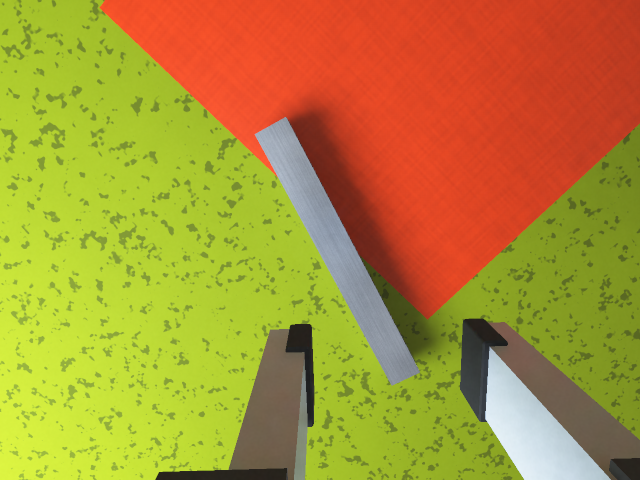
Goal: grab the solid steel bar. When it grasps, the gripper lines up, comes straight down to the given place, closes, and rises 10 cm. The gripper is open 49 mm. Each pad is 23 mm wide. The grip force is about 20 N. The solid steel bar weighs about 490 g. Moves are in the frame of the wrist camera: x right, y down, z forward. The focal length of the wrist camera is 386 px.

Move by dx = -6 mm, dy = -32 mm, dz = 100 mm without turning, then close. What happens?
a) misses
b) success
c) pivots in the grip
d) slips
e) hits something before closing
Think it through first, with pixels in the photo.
Open fingertips: [305, 252] and [388, 250]
Their height above the table: 12 mm
Way in: clear.
The fingers overlap it by 8 mm from their tips.
Width at the pads: 31 mm
Once gripped, the pads press on it head-on.
Weight: about 490 g
Center of mass: [341, 256], 4 mm horizontally from the middle of where it's gripped
The pads can hold that.
Answer: b
